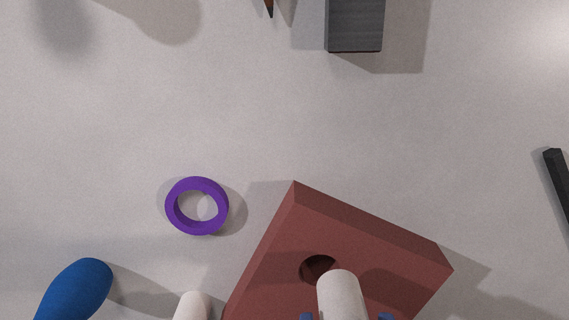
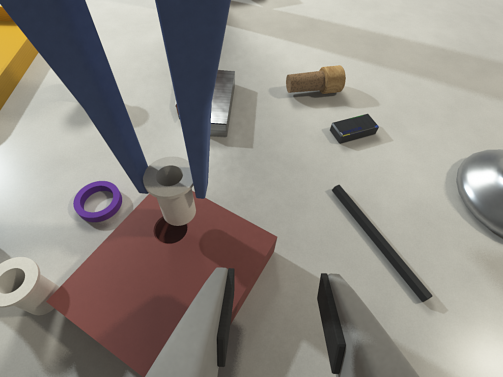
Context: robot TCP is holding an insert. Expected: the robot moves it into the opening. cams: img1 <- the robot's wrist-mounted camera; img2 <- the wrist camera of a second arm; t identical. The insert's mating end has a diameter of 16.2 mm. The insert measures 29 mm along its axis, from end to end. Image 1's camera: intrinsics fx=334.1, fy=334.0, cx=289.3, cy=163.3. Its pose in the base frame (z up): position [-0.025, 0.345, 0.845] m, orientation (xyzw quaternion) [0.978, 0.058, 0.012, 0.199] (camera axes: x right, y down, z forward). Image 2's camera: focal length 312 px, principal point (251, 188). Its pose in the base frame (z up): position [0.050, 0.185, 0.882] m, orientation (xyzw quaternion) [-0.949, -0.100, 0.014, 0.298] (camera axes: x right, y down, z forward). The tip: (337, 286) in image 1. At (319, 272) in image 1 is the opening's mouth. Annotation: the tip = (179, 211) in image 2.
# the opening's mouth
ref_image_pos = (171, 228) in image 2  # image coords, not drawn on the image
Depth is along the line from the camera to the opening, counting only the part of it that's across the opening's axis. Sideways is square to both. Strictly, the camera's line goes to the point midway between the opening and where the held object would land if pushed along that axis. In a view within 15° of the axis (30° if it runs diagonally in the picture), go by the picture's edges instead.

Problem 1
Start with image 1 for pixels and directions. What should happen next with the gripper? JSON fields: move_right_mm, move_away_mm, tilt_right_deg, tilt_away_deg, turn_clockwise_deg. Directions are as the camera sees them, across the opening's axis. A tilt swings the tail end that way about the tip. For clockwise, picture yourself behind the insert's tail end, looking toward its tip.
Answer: {"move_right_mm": -6.1, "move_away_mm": 2.8, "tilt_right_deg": 0, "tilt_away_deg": 2, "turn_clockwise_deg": 0}
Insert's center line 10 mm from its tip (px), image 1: (341, 306)
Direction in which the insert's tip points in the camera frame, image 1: [0.00, -0.36, 0.93]
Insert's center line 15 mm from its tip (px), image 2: (174, 194)
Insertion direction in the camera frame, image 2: [-0.03, 0.57, 0.82]
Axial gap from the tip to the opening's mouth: 12.2 mm
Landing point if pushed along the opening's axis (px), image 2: (183, 223)
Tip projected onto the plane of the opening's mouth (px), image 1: (333, 264)
